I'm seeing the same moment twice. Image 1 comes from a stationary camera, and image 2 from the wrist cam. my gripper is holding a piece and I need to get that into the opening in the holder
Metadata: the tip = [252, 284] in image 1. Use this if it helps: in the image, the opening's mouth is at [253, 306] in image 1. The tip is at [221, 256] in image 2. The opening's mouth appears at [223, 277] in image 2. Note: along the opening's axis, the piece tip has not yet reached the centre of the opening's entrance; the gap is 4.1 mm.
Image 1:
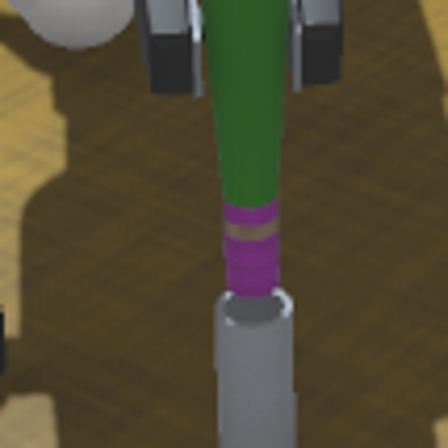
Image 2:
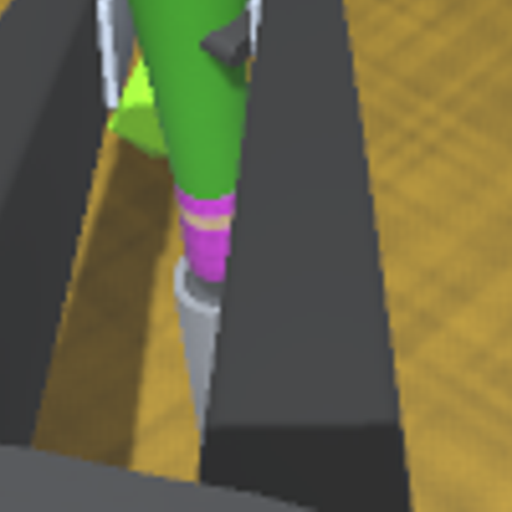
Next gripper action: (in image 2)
It's lined up and straight, so push it straight in.
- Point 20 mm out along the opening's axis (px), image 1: [250, 192]
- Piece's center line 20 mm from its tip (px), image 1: [249, 169]
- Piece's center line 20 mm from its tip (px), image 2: [207, 148]
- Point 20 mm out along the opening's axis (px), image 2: [209, 172]
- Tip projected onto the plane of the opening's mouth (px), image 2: [223, 276]
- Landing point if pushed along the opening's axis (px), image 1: [253, 306]
